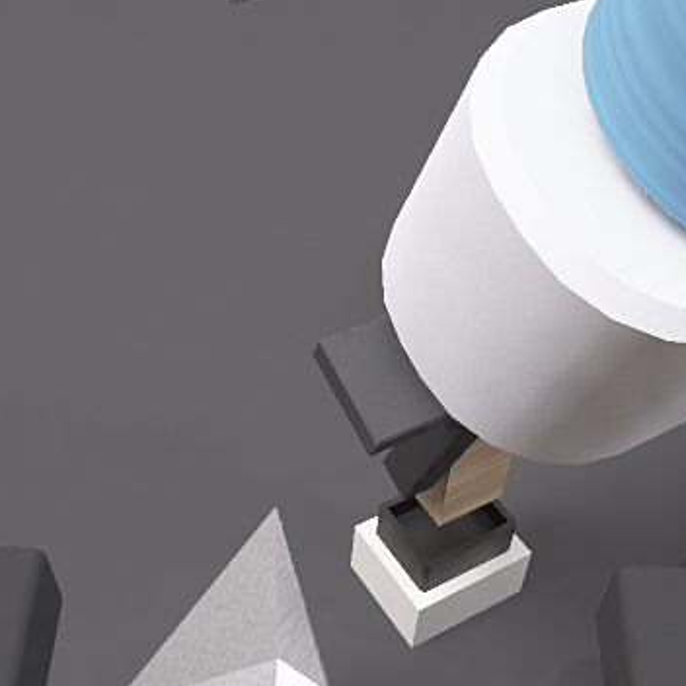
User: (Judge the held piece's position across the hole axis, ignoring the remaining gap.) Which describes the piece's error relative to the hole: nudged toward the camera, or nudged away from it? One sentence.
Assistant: It's nudged away from the camera.
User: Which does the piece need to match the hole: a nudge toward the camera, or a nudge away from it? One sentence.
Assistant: It needs a nudge toward the camera.
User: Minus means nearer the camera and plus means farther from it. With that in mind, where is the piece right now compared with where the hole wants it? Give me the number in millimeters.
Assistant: +2.4 mm
